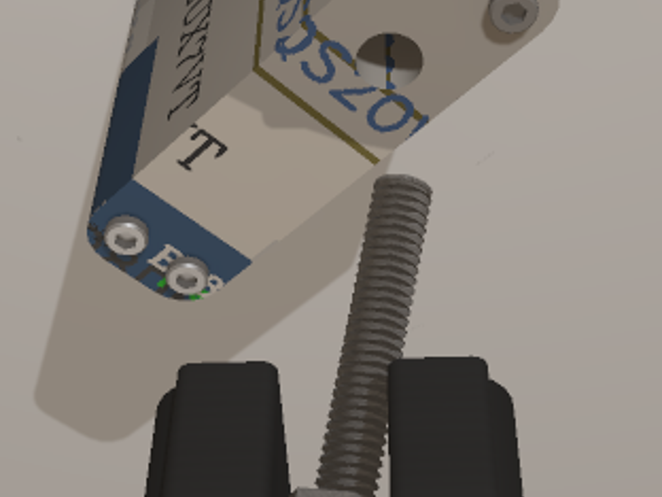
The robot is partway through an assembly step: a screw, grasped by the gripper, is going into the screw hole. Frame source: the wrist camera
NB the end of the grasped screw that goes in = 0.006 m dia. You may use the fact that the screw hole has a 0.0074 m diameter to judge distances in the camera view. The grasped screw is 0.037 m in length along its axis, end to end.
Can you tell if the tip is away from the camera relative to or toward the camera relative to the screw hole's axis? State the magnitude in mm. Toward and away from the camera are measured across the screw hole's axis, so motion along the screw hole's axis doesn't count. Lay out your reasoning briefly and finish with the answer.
Tip at (403, 186), screw hole at (389, 61)
Gap along the axis ≈ 19.8 mm
Pushed straight in, it lands at (399, 69)
Its miss has a component of 8.5 px away from the camera
Scale that way ≈ 7.68 px/mm
Offset = 8.5 / 7.68 = 1.1 mm
=> 1.1 mm away

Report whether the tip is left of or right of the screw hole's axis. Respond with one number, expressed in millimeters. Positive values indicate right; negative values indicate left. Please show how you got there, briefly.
Tip at (403, 186), screw hole at (389, 61)
Gap along the axis ≈ 19.8 mm
Pushed straight in, it lands at (399, 69)
Its miss has a component of 10.1 px right
Scale that way ≈ 9.23 px/mm
Offset = 10.1 / 9.23 = 1.1 mm
=> 1.1

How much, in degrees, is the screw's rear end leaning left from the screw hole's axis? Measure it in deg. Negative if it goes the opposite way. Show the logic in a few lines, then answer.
Tip at (403, 186)
30 mm back along its center line: (347, 482)
If it were straight, that would be at (412, 417)
The difference has a component of 69.4 px left
At about 11.53 px/mm, that's 69.4 / 11.53 = 6.0 mm
Its rear end leans asin(6.0 / 30) = 12° that way, so its tip points right
=> 12

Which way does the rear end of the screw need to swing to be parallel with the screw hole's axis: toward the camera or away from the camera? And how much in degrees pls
26° toward

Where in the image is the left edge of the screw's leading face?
(374, 181)

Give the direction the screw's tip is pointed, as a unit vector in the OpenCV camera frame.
[0.18, -0.92, 0.36]

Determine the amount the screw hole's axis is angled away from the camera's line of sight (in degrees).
34

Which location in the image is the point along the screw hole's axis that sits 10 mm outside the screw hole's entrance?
(390, 117)

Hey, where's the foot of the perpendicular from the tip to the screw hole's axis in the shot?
(392, 177)
